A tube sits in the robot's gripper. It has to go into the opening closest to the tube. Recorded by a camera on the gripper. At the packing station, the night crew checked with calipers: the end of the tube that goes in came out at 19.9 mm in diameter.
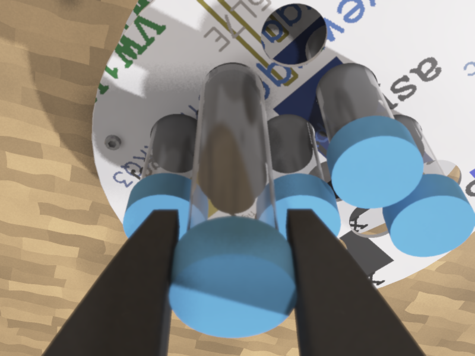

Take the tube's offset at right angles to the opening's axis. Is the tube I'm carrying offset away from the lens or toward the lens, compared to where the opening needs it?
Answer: It's offset toward the lens.
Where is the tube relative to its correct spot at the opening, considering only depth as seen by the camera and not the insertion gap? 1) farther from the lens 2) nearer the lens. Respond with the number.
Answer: 2
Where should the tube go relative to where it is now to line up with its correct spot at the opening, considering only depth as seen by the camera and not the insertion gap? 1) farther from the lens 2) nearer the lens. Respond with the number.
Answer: 1
